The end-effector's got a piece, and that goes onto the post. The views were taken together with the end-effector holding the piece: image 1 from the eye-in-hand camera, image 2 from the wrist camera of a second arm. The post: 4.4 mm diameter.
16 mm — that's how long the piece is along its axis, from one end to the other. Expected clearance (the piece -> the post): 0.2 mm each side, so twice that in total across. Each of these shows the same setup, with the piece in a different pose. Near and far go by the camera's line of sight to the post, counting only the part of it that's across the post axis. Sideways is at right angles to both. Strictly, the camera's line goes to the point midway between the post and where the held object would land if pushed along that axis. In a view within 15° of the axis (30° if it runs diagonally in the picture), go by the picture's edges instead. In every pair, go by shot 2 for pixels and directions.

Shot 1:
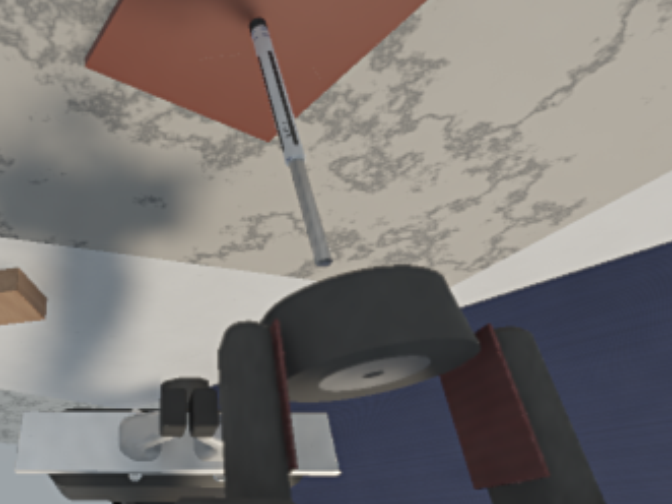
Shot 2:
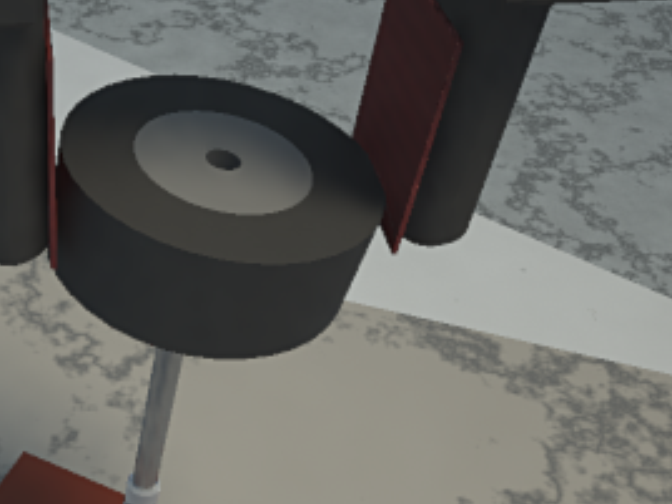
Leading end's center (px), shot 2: (193, 259)
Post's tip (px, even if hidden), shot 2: (172, 337)

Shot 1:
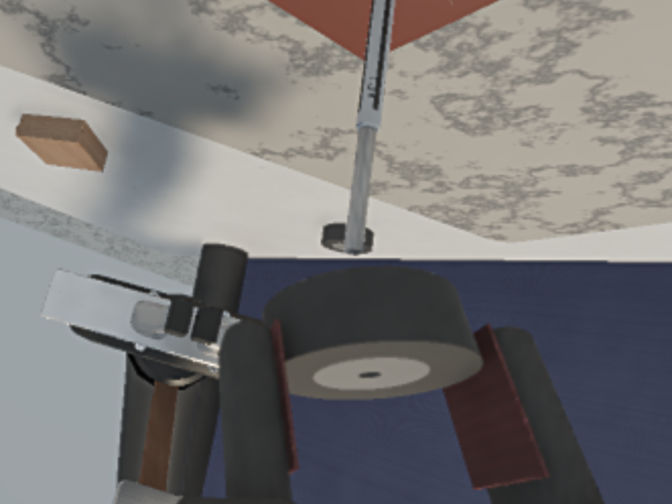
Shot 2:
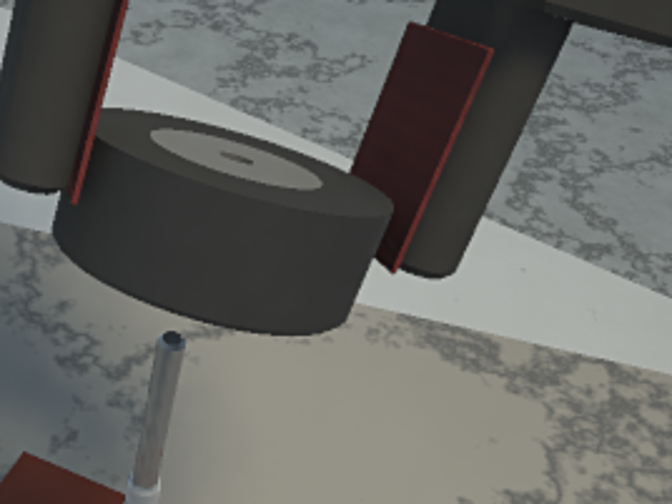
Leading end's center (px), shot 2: (198, 271)
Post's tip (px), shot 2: (172, 337)

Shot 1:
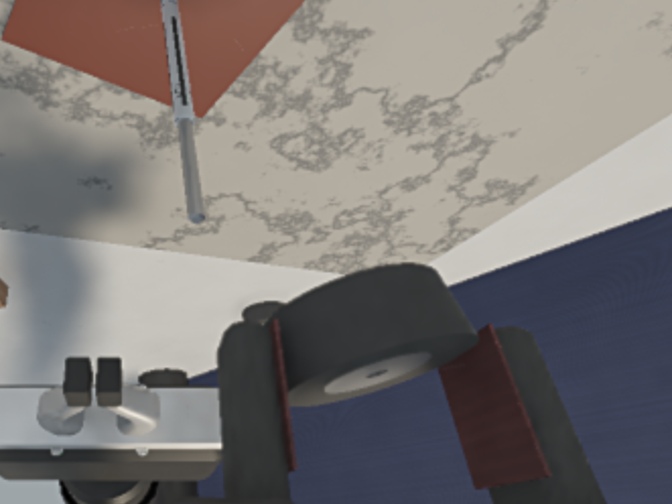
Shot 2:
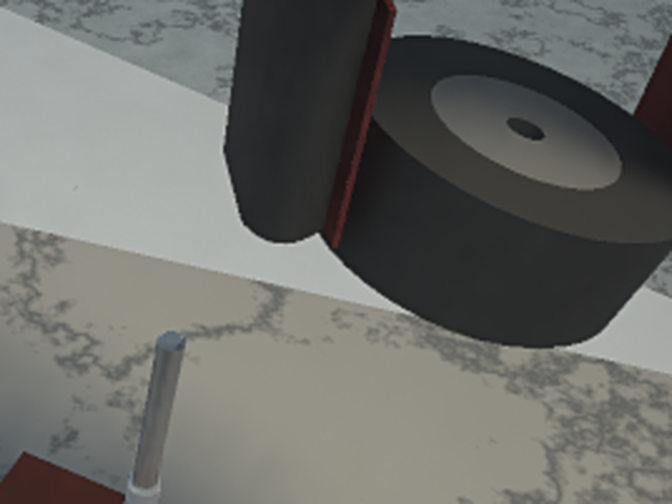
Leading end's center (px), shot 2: (454, 238)
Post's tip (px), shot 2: (172, 337)

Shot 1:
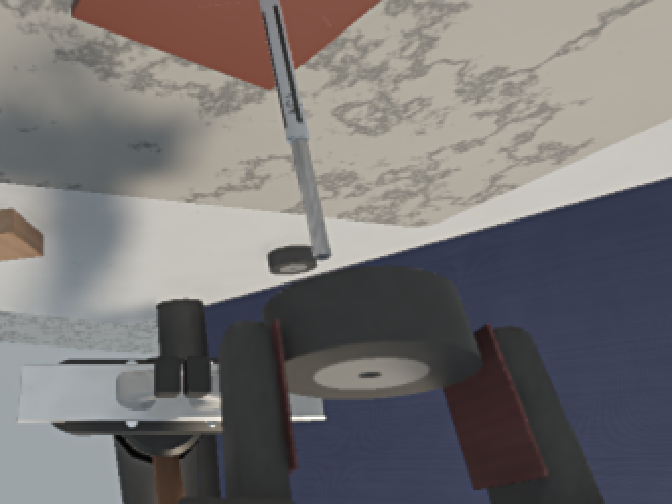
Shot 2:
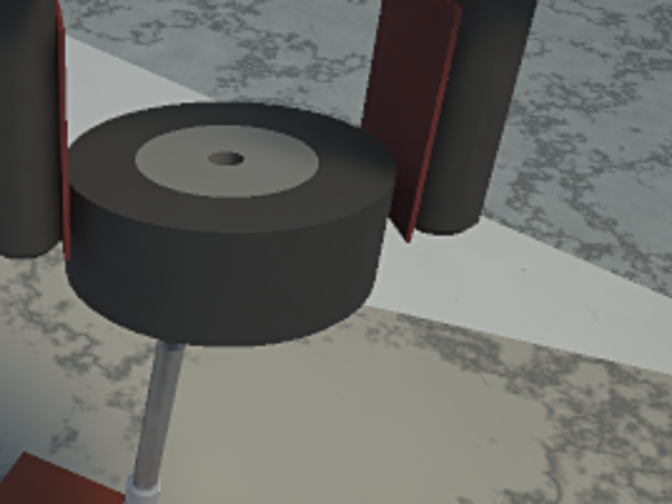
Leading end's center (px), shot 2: (216, 268)
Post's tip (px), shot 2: (172, 337)
